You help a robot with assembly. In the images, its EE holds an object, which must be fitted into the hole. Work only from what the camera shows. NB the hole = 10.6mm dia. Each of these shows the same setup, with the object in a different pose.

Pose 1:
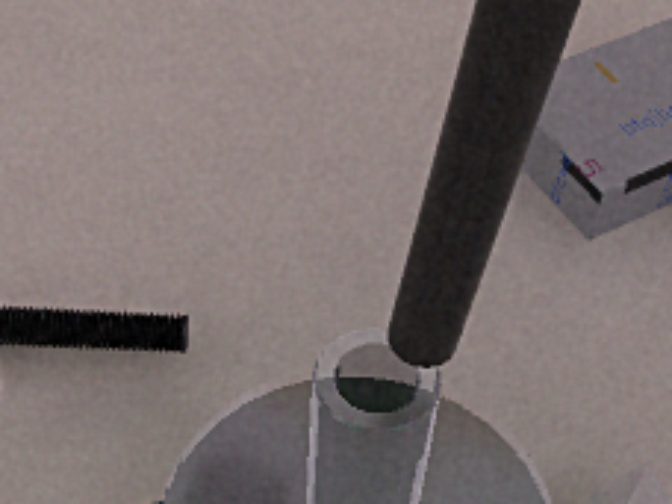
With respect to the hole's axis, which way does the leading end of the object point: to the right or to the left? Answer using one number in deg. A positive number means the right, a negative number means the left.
-5
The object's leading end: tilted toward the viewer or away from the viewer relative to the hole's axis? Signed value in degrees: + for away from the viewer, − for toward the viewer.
+3

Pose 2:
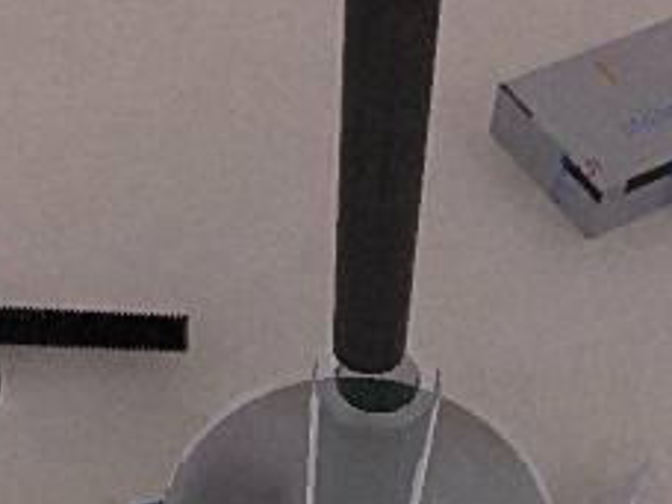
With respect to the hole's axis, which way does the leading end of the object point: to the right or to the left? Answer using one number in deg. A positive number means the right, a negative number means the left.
+2
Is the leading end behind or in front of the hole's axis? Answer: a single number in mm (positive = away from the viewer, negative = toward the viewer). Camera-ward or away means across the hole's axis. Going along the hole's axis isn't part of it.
-3.5
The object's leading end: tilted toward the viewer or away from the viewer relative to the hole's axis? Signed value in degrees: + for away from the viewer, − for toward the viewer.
-5

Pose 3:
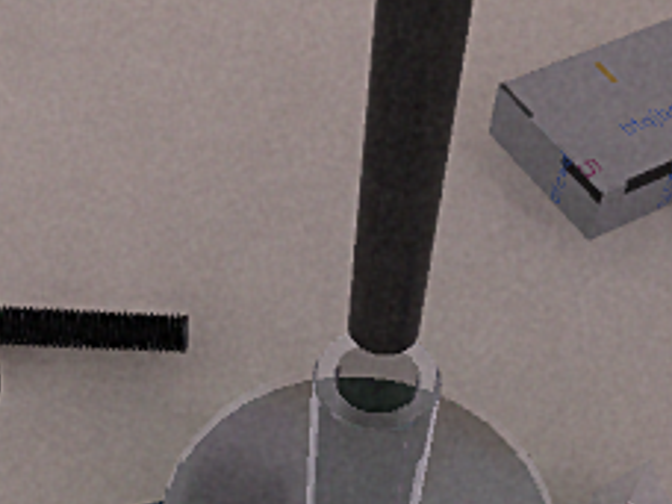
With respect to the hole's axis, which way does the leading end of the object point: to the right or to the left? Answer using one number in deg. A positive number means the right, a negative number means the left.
0
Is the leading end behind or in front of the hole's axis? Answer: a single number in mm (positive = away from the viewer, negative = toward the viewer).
0.0
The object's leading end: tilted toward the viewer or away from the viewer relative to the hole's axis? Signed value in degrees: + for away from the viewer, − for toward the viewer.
0

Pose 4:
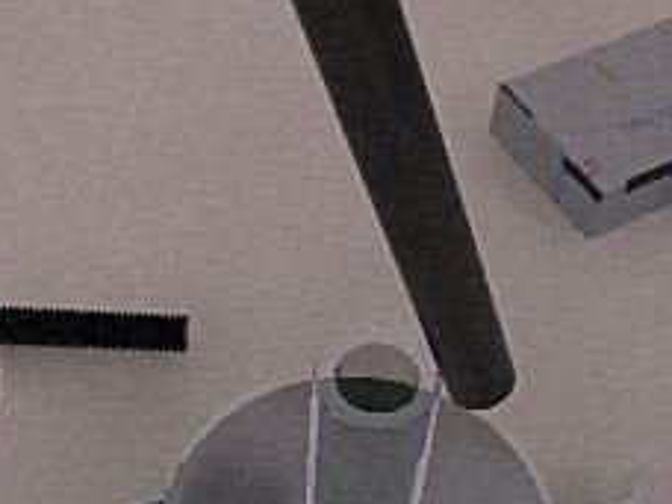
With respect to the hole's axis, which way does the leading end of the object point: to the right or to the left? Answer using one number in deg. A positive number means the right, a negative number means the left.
+19
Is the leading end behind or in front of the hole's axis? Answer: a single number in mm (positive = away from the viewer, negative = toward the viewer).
-0.9
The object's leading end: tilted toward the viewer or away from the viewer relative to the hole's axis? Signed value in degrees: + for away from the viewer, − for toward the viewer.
+5
